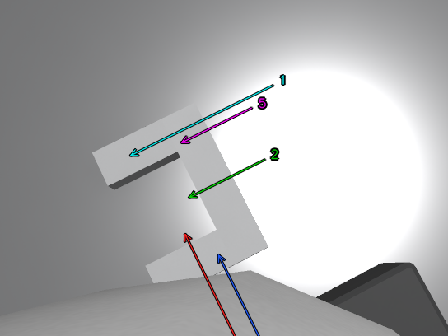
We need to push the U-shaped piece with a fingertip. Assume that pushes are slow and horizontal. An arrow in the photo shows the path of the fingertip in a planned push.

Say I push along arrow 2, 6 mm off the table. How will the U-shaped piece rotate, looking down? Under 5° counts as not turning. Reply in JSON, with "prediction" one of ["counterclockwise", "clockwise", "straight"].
{"prediction": "straight"}
